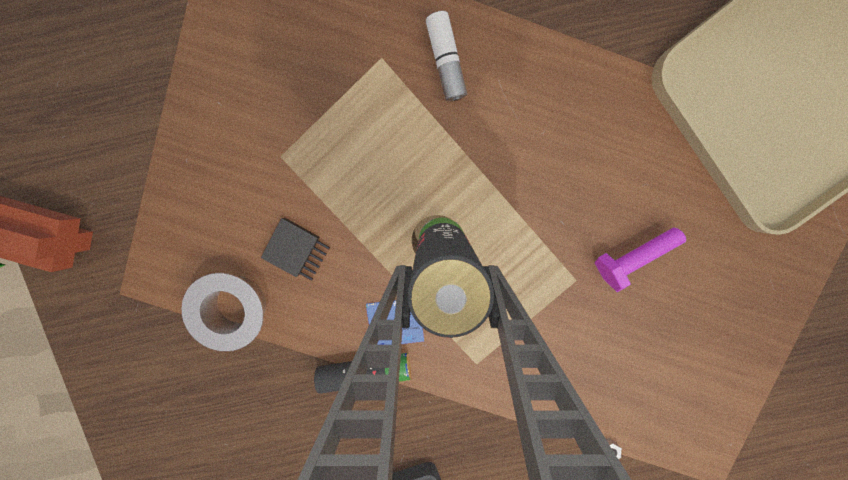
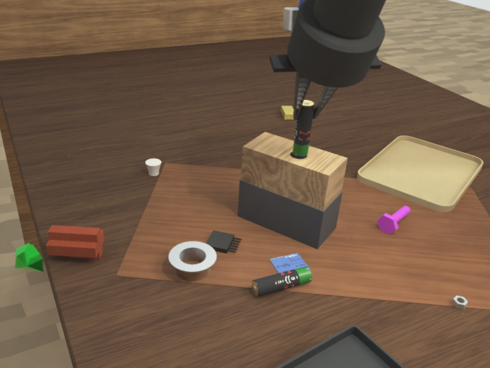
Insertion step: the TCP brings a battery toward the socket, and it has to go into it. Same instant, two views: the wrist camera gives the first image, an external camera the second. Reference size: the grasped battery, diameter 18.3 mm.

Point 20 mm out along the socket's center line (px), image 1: (438, 249)
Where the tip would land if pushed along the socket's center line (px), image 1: (441, 239)
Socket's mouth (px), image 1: (437, 240)
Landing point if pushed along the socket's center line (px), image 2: (299, 154)
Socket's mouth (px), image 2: (298, 155)
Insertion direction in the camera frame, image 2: [-0.05, 0.86, 0.51]
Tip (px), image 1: (441, 240)
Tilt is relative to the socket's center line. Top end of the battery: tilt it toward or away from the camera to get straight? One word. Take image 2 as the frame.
away
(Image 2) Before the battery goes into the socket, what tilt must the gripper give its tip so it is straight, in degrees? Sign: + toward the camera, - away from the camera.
+2°
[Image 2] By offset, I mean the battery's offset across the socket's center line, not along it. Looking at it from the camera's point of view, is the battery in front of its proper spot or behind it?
behind
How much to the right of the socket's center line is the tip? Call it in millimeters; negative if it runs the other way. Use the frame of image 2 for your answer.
1.5
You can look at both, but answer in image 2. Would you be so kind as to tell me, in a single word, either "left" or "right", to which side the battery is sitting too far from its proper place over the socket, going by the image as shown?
right
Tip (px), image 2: (300, 153)
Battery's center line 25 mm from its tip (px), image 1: (444, 254)
